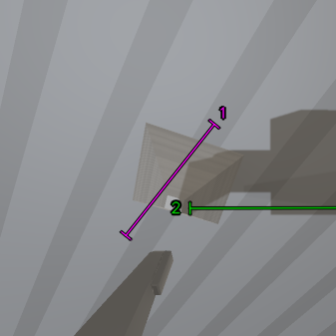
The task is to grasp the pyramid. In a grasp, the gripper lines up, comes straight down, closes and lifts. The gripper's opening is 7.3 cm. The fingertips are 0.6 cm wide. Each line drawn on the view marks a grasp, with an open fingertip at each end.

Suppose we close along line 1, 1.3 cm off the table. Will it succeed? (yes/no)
no
